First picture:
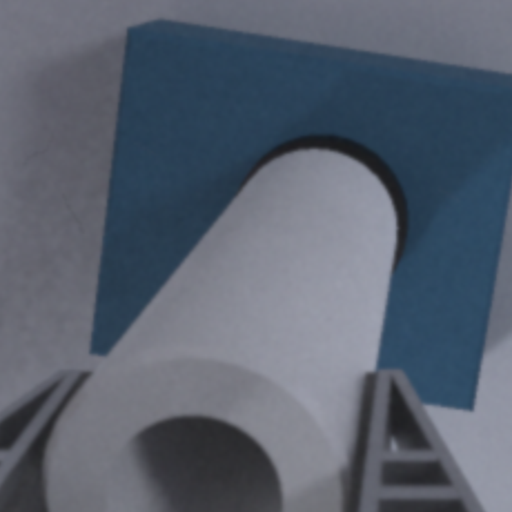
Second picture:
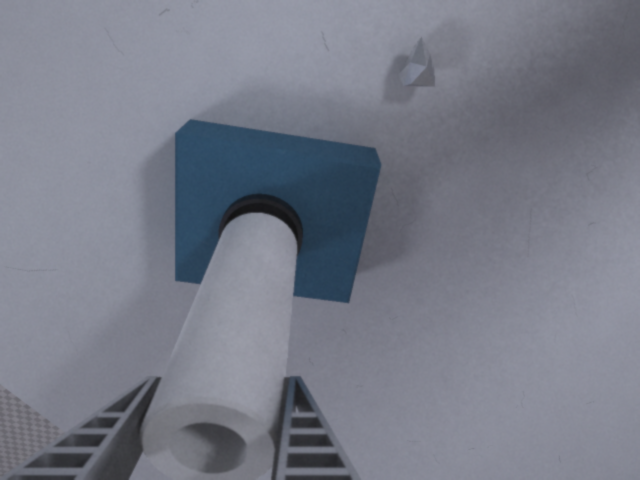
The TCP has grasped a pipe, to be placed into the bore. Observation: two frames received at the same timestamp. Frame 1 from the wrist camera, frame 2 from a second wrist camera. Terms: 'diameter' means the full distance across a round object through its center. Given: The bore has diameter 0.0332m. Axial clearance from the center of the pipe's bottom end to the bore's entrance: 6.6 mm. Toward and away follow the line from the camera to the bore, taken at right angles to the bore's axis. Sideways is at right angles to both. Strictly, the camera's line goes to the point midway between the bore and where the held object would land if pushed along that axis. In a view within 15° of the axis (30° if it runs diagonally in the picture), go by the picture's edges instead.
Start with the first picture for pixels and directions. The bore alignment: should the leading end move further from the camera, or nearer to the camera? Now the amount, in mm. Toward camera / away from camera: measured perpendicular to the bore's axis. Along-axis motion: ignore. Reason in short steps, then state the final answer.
The first picture: leading end at [315, 229], bore at [319, 226]
The second picture: leading end at [258, 247], bore at [260, 237]
Let g be the gap along the axis, d the offset away from the first picture's camera, and s the offset to the right in the first picture
s ≈ -0.5 mm
In the first picture it looks 0.8 mm out along the axis: 0.31 g + 0.95 d = 0.8
In the second picture it looks 4.4 mm out along the axis: 0.49 g - 0.86 d - 0.13 s = 4.4
Solving: g = 6.6 mm, d = -1.3 mm
Answer: Further, 1.3 mm
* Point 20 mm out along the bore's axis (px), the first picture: [305, 257]
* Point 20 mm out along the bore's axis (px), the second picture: [254, 261]
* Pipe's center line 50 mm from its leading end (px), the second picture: [240, 322]
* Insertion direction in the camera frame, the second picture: [0.00, -0.48, 0.88]
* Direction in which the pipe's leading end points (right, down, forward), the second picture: [0.00, -0.48, 0.88]
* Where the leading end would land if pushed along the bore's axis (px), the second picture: [260, 240]
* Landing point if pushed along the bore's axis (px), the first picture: [319, 220]
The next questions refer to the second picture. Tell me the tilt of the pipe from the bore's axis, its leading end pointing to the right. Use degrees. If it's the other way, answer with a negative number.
0
